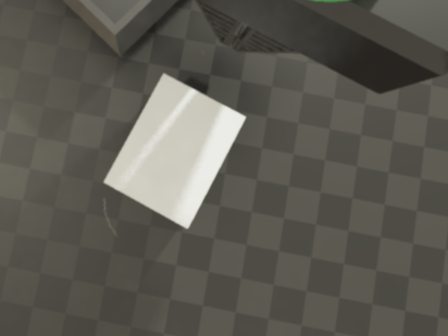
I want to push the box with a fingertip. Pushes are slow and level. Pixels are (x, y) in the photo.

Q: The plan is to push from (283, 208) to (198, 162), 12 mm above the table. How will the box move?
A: It slides along with almost no turn.

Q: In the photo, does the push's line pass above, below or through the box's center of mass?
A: Through it
